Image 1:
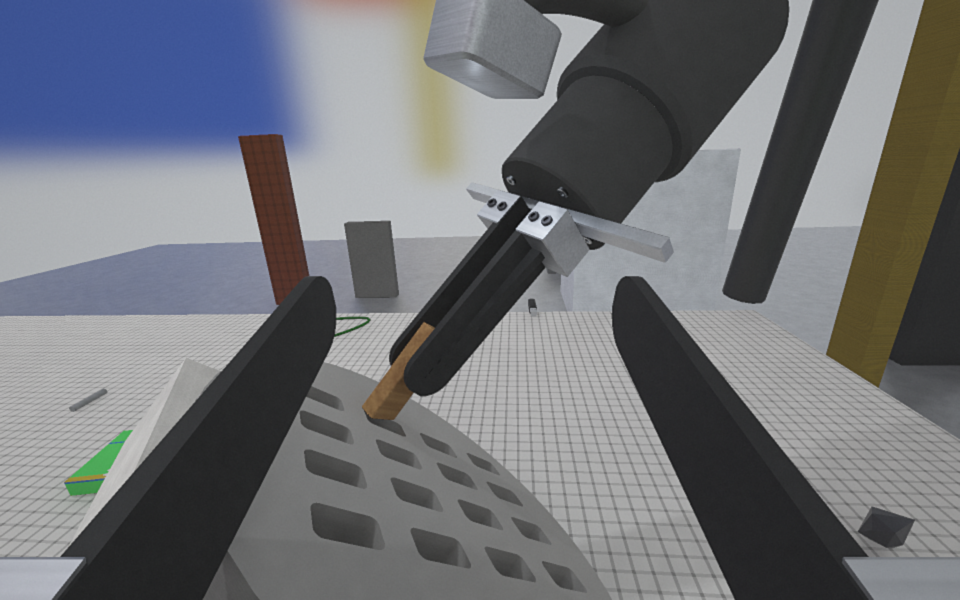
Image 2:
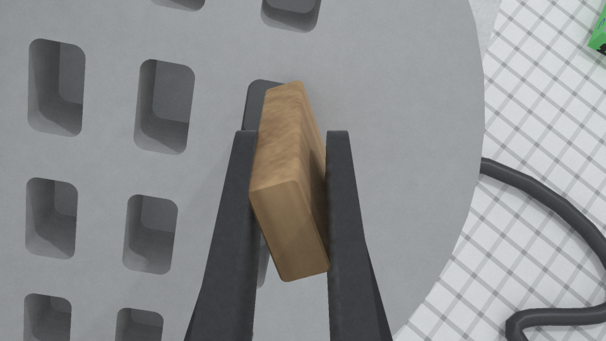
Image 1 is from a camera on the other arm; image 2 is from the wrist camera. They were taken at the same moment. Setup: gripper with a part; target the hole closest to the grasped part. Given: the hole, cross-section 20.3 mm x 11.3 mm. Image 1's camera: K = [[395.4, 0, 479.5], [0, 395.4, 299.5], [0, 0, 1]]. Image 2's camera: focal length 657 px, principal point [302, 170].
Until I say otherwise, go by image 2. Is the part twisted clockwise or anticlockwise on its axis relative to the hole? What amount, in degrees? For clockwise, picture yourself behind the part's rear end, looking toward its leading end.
29.0° anticlockwise

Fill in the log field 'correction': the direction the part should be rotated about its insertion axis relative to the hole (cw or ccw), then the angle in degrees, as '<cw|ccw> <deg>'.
cw 29.0

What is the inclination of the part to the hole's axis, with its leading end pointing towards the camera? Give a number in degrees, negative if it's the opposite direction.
0.9

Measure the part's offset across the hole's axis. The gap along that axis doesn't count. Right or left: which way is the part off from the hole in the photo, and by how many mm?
Right, 6 mm

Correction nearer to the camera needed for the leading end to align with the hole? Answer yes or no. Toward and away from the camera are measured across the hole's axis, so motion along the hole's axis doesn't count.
no

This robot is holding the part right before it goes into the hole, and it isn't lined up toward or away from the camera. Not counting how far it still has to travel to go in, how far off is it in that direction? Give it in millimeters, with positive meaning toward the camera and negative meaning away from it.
+2 mm

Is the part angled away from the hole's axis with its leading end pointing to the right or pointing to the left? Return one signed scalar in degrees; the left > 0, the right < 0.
-0.7

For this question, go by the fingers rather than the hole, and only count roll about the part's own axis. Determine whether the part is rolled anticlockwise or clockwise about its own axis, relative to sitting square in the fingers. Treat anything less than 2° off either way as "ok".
anticlockwise

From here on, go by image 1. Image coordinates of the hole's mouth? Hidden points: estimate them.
[385, 423]

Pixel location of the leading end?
[377, 413]

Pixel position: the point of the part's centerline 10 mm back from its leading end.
[391, 395]

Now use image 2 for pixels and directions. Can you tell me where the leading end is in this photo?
[295, 121]

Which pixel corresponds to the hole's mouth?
[268, 127]

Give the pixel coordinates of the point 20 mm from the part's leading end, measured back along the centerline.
[293, 161]

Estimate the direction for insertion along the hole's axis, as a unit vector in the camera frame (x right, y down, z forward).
[0.00, -0.42, 0.91]

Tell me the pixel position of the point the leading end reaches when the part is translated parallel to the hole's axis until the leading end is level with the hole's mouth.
[295, 120]

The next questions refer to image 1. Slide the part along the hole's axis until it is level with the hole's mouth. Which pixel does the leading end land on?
[377, 414]
